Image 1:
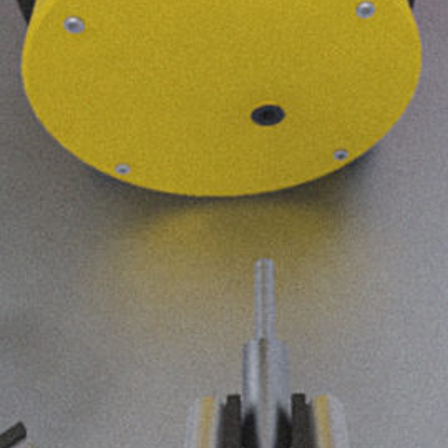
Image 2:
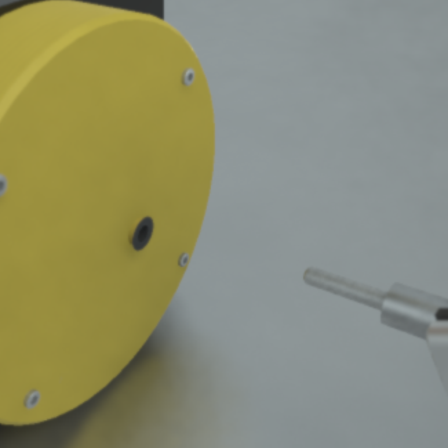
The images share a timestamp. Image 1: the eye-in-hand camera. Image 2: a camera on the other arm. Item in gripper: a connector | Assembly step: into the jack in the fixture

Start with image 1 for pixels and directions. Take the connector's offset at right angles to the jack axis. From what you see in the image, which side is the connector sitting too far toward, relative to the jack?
The left
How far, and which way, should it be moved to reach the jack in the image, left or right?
4.0 mm right
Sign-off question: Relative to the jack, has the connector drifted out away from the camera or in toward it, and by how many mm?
In toward the camera, 10.9 mm
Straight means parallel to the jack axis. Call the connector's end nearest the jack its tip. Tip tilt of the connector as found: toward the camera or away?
As found, the tip is tilted 5.4° away from the camera.
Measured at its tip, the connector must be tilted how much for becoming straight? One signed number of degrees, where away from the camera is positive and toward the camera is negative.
-5.4°
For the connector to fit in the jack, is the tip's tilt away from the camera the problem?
Yes
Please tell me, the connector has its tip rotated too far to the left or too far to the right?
Too far to the right.
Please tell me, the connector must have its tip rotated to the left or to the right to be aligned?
To the left.
